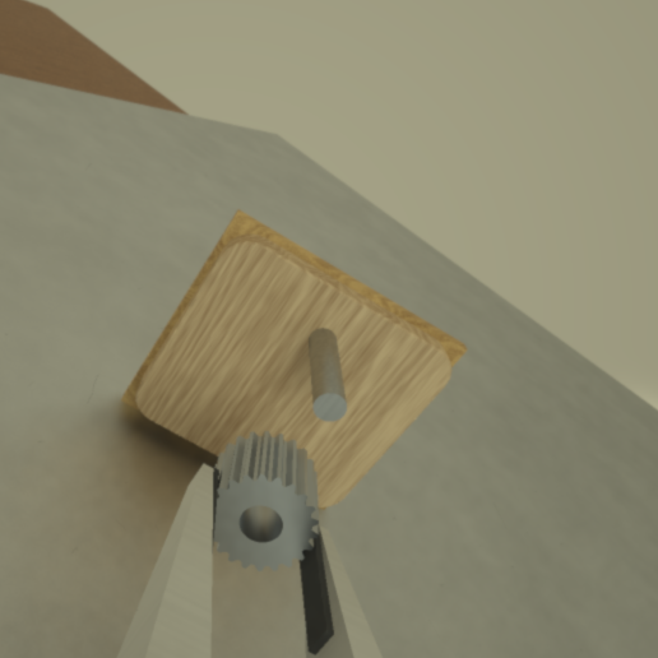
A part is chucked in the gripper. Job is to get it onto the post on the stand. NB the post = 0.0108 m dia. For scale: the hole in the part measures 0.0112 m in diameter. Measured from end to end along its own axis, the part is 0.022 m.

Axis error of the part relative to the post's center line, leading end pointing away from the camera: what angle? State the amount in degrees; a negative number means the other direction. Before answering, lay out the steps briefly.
Leading end at [265, 476]
20 mm back along its center line: [261, 520]
If it were straight, that would be at [263, 526]
The difference has a component of 6.5 px nearer to the camera
At about 3.01 px/mm, that's 6.5 / 3.01 = 2.2 mm
Its tail end leans asin(2.2 / 20) = 6° that way, so its leading end points further from the camera
Answer: 6
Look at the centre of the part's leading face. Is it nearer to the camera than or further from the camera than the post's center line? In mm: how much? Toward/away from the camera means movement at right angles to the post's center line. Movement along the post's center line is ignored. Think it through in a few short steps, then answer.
Leading end at [265, 476], post at [330, 407]
Gap along the axis ≈ 29.7 mm
Pushed straight on, it lands at [268, 416]
Its miss has a component of 8.5 px further from the camera
Scale that way ≈ 2.59 px/mm
Offset = 8.5 / 2.59 = 3.3 mm
Answer: further, 3.3 mm
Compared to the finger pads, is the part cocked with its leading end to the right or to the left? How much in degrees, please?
right, 4°
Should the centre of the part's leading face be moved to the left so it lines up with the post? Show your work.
Leading end at [265, 476], post at [330, 407]
Gap along the axis ≈ 29.7 mm
Pushed straight on, it lands at [268, 416]
Its miss has a component of 62.2 px to the left
Scale that way ≈ 3.1 px/mm
Offset = 62.2 / 3.1 = 20.1 mm
Answer: no
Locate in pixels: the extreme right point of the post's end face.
[347, 407]
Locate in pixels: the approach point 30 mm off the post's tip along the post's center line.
[336, 467]
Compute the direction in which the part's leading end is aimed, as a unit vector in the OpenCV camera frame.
[0.13, -0.31, 0.94]
